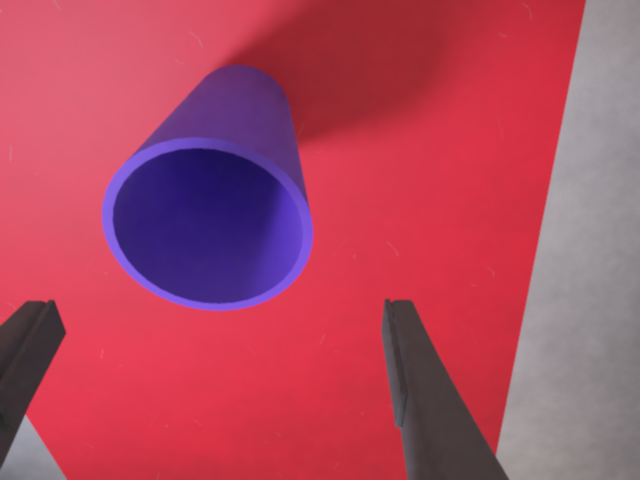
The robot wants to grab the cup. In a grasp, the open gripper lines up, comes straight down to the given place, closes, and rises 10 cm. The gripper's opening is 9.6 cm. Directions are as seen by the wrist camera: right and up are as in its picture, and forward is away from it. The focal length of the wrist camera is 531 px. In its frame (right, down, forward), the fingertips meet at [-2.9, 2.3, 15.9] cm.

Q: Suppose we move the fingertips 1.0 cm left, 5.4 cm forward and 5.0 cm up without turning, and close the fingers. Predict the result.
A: It's held firmly, and lifts cleanly.

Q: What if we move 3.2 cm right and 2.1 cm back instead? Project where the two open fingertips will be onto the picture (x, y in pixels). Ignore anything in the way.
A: [143, 327] and [512, 326]

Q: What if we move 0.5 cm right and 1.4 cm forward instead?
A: [98, 309] and [393, 308]

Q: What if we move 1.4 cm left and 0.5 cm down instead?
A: [13, 333] and [335, 332]

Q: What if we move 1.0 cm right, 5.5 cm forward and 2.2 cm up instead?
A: [151, 242] and [389, 242]

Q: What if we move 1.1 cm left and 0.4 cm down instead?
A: [24, 329] and [345, 328]

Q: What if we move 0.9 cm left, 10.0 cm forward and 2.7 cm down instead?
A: [142, 340] and [339, 340]

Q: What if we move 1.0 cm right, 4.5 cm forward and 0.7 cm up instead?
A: [145, 280] and [395, 279]
